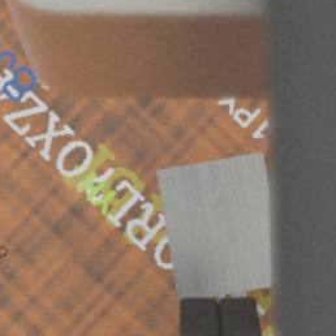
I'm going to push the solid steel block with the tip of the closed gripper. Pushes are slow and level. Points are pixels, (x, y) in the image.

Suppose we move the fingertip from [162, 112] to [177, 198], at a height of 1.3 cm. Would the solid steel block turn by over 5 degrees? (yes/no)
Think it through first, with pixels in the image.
In the image, it goes mostly down.
The center of mass is at [218, 226].
The push's line passes left of the center of mass.
Pushing down, left of the center of mass, turns it counterclockwise.
Answer: yes
